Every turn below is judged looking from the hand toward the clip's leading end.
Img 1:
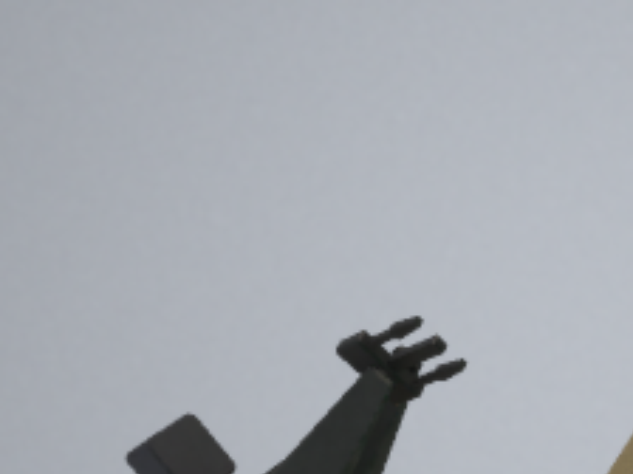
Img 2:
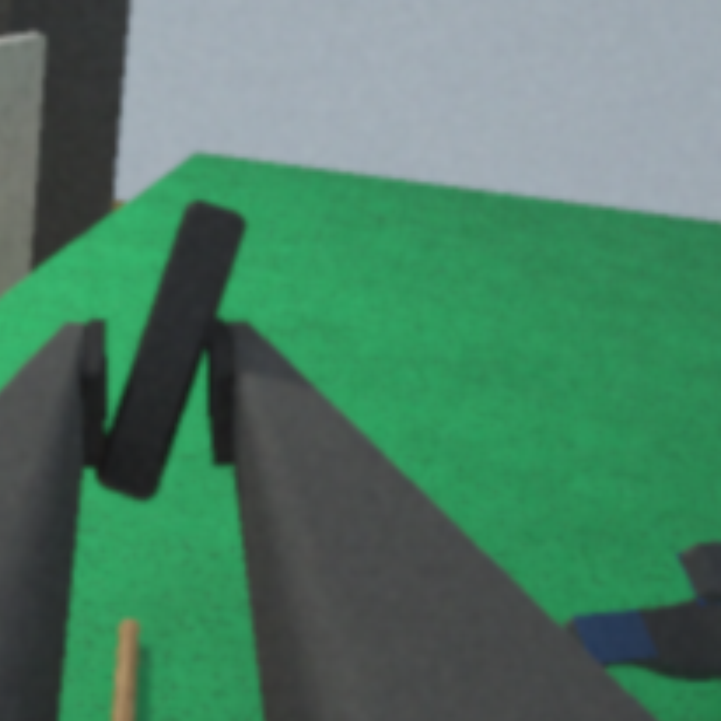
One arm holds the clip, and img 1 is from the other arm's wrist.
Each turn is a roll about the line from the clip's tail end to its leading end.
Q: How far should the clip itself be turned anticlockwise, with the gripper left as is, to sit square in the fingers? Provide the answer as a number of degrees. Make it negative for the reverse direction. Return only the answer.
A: 19.5

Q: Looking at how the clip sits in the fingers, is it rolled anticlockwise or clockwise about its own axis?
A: Clockwise
